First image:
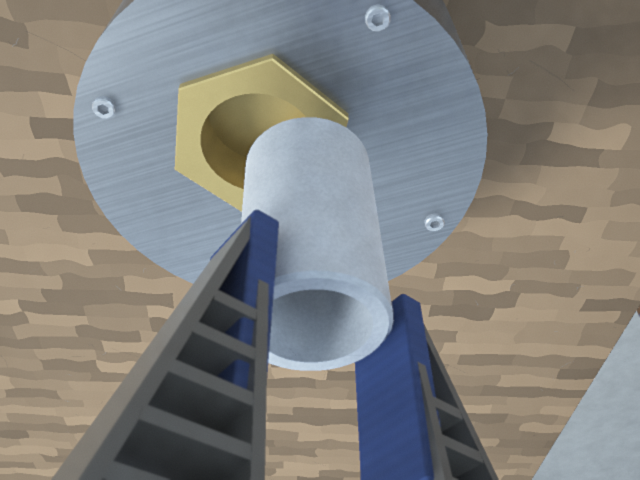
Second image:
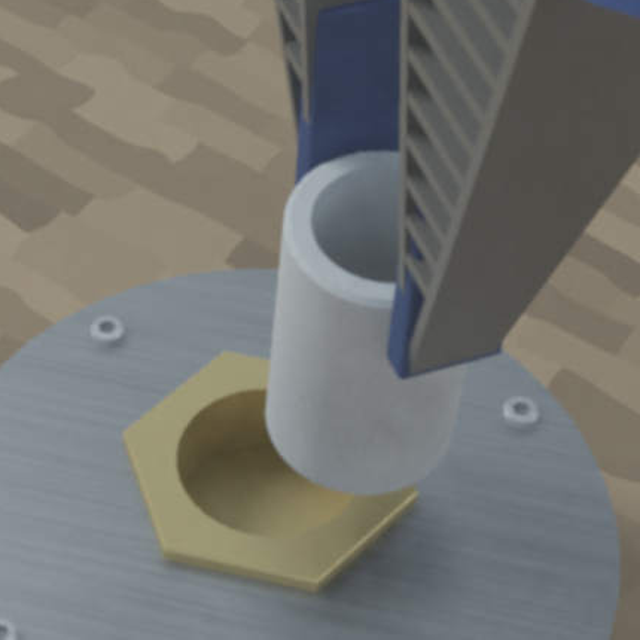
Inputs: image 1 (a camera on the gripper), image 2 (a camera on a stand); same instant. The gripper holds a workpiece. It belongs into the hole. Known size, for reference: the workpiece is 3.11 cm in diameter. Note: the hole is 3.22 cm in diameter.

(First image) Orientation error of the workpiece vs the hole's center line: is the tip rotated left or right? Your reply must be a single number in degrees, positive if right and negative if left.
-2.4
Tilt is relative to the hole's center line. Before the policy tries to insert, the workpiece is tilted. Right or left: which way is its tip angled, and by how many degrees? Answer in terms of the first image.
Left, 2.4 degrees
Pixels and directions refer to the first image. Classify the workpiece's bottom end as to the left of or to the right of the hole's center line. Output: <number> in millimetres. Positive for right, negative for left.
13.4
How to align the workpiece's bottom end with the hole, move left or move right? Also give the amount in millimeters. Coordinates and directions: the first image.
13.4 mm left
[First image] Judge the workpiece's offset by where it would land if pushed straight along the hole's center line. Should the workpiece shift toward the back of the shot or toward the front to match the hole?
Toward the back
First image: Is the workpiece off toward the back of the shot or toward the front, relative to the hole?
Toward the front
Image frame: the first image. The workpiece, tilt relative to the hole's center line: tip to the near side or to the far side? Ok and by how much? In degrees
2.1 degrees to the near side
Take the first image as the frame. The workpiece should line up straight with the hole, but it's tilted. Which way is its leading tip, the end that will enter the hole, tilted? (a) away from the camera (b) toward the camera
b
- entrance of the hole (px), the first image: (258, 145)
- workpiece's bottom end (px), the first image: (307, 169)
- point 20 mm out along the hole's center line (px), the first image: (252, 189)
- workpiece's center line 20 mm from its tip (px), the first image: (309, 223)
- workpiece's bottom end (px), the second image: (359, 416)
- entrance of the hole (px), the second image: (268, 460)
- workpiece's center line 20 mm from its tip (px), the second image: (369, 343)
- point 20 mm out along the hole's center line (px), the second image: (274, 387)
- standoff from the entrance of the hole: 17.5 mm
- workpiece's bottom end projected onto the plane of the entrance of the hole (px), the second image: (351, 479)
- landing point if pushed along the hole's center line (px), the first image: (308, 132)
